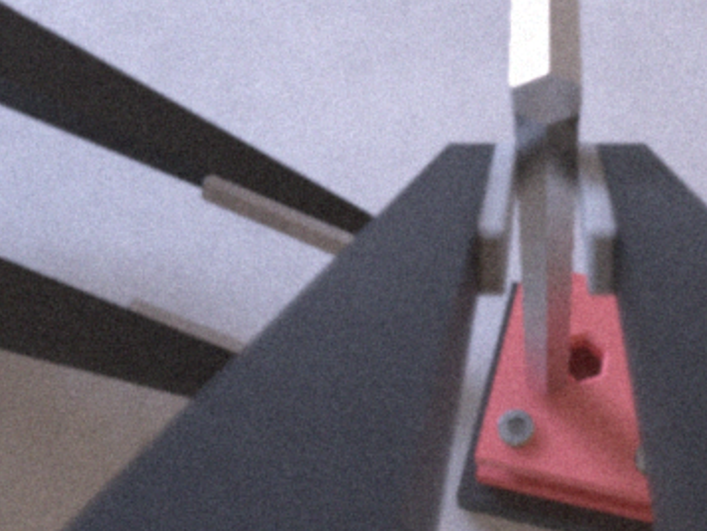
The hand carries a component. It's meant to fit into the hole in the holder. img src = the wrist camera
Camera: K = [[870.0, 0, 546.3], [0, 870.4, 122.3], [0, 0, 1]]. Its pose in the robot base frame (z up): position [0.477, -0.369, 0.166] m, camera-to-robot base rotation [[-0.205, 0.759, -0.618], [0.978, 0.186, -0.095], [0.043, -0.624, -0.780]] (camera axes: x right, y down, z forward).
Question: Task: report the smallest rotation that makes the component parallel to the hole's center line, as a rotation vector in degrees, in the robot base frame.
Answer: [-3, 0, 0]
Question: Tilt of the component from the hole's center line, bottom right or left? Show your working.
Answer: Bottom at x=546, y=374
50 mm back along its center line: x=546, y=212
If it were straight, that would be at x=563, y=216
The difference has a component of 17.5 px left
At about 7.93 px/mm, that's 17.5 / 7.93 = 2.2 mm
Its top leans asin(2.2 / 50) = 3° that way, so its bottom points right
Answer: right
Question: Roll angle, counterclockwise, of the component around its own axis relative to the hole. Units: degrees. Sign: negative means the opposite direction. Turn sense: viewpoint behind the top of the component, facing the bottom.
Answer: +12
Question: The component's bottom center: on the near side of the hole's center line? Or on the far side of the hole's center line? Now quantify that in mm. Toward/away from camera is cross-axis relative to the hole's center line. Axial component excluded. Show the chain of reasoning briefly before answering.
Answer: Bottom at x=546, y=374, hole at x=582, y=357
Gap along the axis ≈ 1.4 mm
Pushed straight in, it lands at x=546, y=377
Its miss has a component of 25.6 px to the near side
Scale that way ≈ 5.5 px/mm
Offset = 25.6 / 5.5 = 4.7 mm
Answer: 4.7 mm to the near side
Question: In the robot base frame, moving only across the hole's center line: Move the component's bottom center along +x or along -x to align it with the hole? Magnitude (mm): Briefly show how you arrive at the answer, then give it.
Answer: Move right ≈ 5.7 mm, along [-0.05, 1.00, 0.00]
Move to the far side ≈ 4.7 mm, along [-1.00, -0.05, 0.00]
x: 5.7 × -0.05 + 4.7 × -1.0 = -5.0 mm
Answer: 5.0 mm -x
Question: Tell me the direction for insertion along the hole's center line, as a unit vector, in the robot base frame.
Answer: [0.00, 0.00, -1.00]
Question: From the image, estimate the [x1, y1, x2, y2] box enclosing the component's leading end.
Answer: [528, 356, 564, 393]
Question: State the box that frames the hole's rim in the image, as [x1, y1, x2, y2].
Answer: [560, 336, 604, 379]
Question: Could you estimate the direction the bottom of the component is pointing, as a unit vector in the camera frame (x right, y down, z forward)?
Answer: [0.00, 0.63, 0.77]
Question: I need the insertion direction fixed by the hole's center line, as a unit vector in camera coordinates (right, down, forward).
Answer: [-0.04, 0.62, 0.78]
